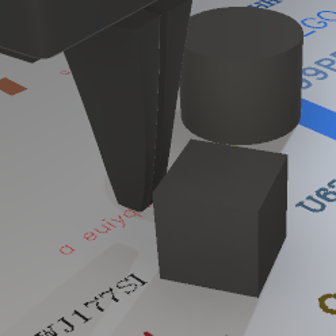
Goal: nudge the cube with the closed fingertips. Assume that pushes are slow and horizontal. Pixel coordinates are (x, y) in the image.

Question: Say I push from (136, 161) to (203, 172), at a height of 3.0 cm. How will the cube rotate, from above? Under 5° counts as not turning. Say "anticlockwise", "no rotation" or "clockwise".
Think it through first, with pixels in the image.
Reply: In the image, it goes mostly right.
The center of mass is at (223, 216). Projected to the push's height, it's at (223, 198).
The push's line passes above the center of mass.
Pushing right, above the center of mass, turns it clockwise.
Answer: clockwise
